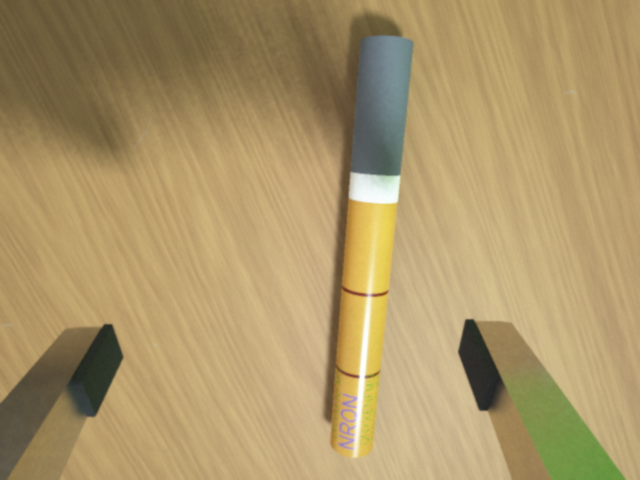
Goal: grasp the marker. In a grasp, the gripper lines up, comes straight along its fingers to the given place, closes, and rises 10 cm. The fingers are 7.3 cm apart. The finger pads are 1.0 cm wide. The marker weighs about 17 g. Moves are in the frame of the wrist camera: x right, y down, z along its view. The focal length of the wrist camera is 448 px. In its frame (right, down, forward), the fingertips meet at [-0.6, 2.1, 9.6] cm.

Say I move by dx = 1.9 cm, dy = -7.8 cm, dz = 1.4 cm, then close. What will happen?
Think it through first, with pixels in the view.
Open fingertips: [221, 8] and [520, 5]
Their height above the table: 3.6 cm
Way in: clear.
Between the pads: nothing. They close 5.3 cm to the side of it.
Answer: The fingers miss it, and close on air.

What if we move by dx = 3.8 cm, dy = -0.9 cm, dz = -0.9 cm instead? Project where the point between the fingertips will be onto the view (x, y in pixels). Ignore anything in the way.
[481, 298]

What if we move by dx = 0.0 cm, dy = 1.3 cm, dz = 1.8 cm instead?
[295, 373]
